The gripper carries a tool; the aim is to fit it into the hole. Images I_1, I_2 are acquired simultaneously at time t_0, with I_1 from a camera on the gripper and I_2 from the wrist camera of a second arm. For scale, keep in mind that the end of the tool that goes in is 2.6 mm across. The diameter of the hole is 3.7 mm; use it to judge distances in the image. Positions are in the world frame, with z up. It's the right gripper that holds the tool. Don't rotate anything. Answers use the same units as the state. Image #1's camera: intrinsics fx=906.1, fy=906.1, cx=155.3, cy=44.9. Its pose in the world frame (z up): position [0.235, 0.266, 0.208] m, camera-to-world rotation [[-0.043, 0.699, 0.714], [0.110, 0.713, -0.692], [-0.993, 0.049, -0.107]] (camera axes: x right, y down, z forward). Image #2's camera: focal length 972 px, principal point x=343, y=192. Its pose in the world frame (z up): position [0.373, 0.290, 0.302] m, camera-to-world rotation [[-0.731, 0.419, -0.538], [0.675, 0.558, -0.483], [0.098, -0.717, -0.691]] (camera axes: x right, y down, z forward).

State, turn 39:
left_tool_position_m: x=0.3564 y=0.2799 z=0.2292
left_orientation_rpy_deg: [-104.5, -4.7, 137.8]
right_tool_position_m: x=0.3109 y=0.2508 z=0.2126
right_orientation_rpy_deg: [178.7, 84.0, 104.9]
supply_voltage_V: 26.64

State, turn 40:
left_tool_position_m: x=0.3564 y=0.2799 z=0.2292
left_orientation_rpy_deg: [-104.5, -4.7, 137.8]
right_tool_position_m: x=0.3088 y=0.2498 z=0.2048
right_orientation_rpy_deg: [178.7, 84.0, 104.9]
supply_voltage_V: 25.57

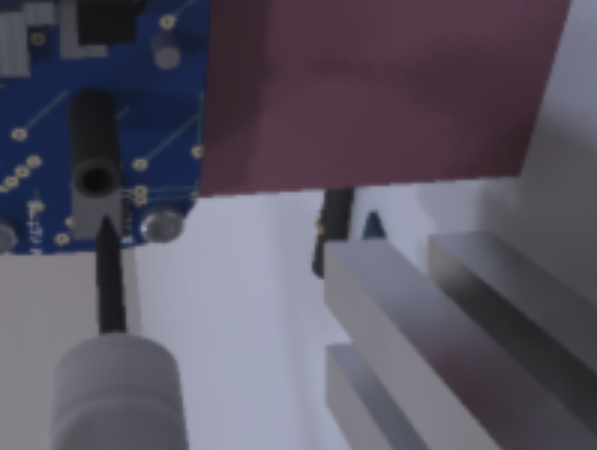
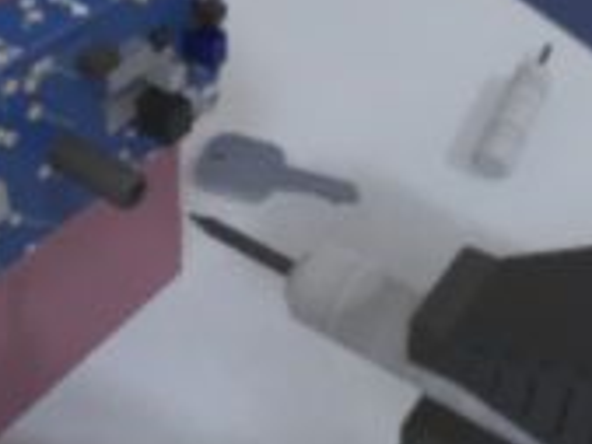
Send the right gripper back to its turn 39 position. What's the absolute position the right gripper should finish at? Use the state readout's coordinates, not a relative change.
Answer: x=0.3109 y=0.2508 z=0.2126
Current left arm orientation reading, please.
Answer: [-104.5, -4.7, 137.8]
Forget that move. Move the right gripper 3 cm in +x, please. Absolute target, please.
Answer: x=0.3388 y=0.2498 z=0.2048
